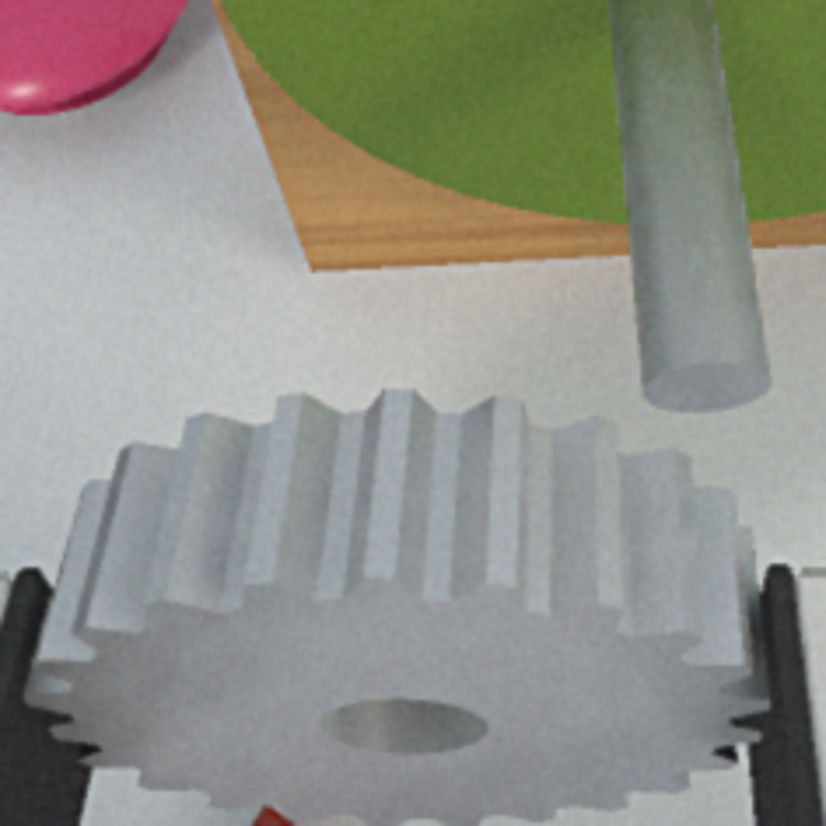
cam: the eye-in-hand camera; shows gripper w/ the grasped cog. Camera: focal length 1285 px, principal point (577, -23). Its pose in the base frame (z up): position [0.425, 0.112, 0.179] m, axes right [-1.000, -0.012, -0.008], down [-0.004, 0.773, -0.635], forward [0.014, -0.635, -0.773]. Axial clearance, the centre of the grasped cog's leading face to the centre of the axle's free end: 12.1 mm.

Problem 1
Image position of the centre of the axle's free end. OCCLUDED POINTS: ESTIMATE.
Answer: (706, 388)
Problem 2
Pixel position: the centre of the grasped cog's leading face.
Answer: (419, 558)
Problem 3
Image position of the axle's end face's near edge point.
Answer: (711, 362)
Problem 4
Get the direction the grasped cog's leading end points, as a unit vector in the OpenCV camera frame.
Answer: [-0.01, -0.68, 0.73]
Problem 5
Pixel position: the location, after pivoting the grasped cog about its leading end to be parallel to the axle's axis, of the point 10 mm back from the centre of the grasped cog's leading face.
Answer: (415, 707)
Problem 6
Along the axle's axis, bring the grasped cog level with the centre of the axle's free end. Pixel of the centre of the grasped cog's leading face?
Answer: (422, 401)
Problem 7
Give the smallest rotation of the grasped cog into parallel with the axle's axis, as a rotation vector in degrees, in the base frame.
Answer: [-7, 0, 3]
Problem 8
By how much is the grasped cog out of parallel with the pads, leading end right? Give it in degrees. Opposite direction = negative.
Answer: 0
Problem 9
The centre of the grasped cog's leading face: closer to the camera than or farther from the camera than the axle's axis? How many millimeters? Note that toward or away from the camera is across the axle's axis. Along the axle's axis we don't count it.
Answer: 0.8 mm closer
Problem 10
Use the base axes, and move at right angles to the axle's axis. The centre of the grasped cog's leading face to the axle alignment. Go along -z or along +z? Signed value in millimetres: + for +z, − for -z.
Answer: -0.7
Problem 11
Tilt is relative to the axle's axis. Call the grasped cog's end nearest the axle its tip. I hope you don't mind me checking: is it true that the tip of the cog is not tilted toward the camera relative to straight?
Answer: Yes
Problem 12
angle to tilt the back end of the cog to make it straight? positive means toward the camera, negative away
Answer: -7°
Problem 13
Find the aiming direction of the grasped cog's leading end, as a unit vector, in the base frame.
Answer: [0.02, -0.99, -0.13]
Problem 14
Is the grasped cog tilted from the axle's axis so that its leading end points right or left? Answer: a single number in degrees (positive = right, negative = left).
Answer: 3
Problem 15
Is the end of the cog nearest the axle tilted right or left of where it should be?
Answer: right
